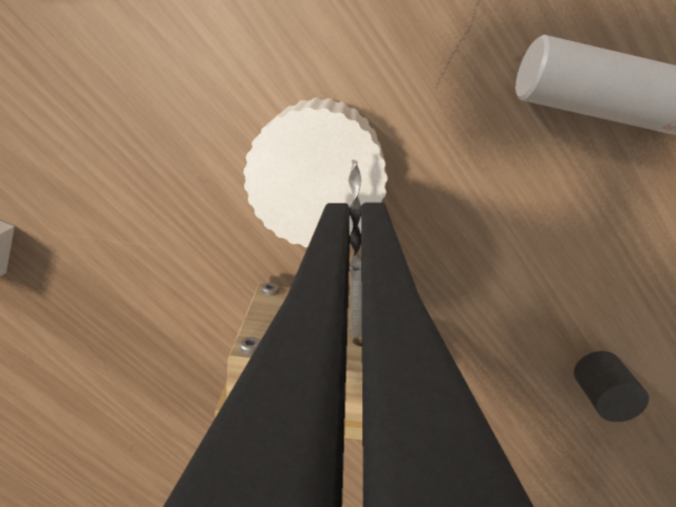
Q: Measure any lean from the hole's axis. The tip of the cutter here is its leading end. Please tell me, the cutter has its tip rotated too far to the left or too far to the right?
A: Too far to the right.
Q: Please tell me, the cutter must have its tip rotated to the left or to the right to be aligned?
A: To the left.
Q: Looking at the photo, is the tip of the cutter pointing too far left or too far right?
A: It's pointing too far right.
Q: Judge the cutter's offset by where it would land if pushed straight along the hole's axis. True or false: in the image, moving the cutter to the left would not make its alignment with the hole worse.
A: False
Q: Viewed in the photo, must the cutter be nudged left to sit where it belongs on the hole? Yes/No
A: No
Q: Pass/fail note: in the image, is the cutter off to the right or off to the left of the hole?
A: Off to the left
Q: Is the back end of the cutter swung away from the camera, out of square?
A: No
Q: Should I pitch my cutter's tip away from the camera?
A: No.
